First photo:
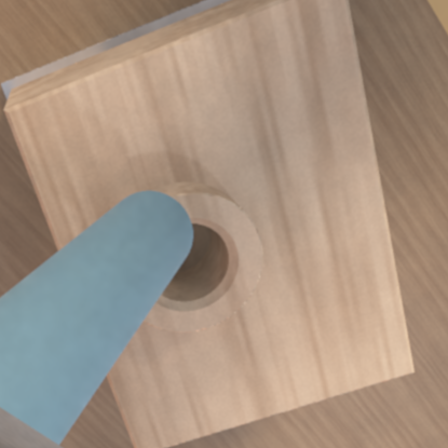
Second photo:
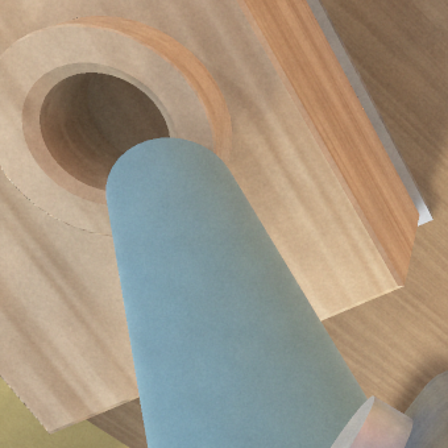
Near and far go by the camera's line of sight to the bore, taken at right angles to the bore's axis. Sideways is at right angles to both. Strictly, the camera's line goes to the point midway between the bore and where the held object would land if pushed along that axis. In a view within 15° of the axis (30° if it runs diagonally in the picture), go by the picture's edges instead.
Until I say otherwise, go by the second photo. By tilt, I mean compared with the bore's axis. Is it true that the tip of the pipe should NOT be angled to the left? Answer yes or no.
yes
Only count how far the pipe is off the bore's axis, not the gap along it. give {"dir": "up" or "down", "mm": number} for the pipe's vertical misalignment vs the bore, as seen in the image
{"dir": "down", "mm": 10.1}
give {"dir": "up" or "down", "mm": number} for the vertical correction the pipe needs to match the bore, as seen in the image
{"dir": "up", "mm": 10.1}
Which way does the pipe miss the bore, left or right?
right
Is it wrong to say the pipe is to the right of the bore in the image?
No
